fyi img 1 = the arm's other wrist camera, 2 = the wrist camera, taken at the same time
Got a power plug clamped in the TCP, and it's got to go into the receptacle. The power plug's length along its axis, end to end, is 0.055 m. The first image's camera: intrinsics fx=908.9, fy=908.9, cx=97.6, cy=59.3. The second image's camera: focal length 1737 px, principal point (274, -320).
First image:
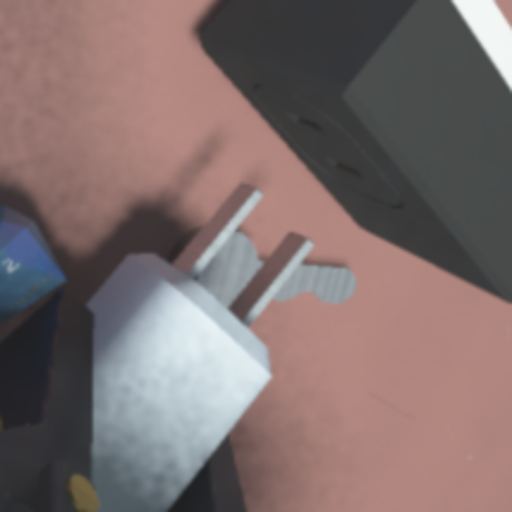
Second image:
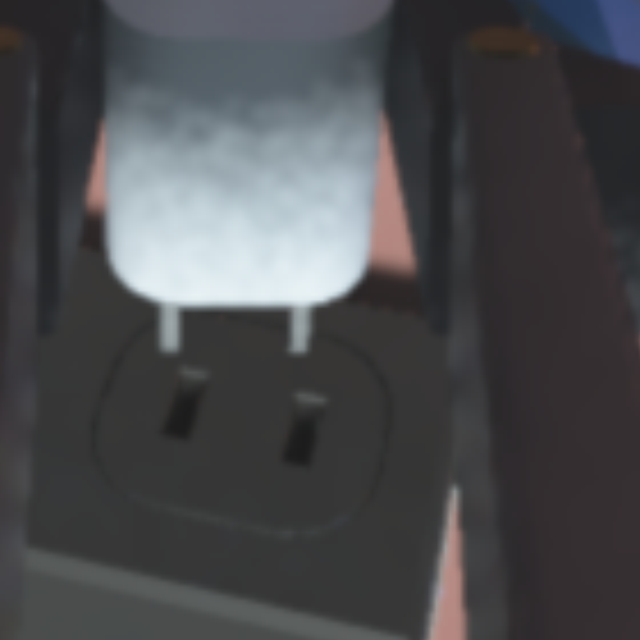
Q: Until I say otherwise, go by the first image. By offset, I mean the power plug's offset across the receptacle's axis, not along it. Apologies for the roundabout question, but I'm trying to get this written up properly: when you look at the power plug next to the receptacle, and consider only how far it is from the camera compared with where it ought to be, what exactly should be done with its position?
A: Move it closer to the camera
